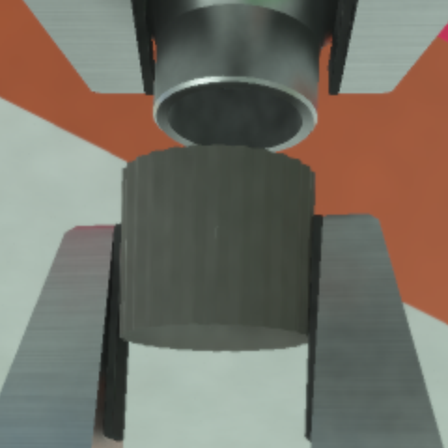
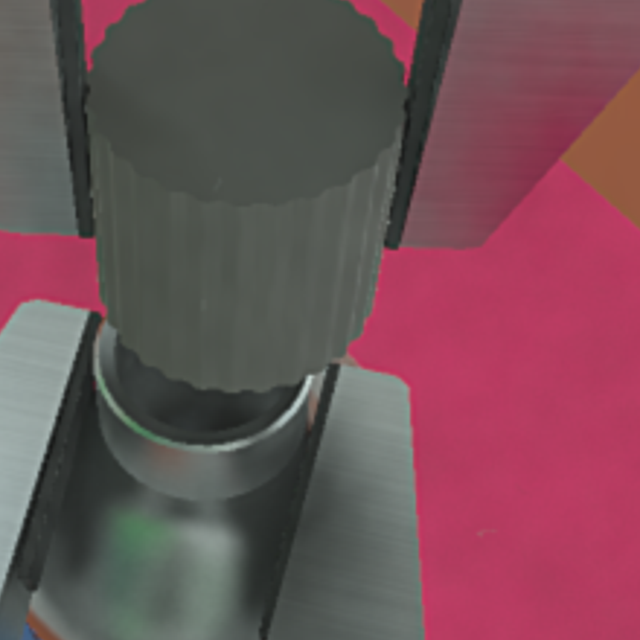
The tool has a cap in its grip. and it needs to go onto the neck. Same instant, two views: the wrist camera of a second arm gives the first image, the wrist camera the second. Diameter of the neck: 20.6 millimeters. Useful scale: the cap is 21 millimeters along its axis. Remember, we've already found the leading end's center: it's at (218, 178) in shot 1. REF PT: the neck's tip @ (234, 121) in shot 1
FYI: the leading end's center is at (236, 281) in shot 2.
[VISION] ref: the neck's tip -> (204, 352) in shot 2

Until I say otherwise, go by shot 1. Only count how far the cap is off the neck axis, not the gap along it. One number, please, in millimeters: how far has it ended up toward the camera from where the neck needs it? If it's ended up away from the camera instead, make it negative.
-4.2 mm

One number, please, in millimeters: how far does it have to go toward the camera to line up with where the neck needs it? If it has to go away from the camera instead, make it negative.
+4.2 mm

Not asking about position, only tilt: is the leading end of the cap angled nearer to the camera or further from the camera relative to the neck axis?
Nearer

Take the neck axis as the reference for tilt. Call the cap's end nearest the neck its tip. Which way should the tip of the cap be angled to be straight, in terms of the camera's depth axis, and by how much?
Away from the camera, 5.5°

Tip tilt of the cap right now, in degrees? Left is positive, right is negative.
+1.6°

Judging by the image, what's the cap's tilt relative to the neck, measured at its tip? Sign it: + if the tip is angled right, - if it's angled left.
-1.6°

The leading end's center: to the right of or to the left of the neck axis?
Left
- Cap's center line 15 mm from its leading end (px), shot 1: (216, 294)
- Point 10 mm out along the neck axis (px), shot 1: (231, 199)
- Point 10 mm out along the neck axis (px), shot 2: (206, 283)
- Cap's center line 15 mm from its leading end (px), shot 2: (243, 145)
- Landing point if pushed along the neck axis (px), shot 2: (234, 320)
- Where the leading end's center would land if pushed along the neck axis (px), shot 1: (220, 136)

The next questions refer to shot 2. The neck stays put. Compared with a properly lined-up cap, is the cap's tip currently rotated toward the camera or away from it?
The tip is rotated 5.7° toward the camera.

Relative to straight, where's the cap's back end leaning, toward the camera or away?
It's leaning away from the camera.
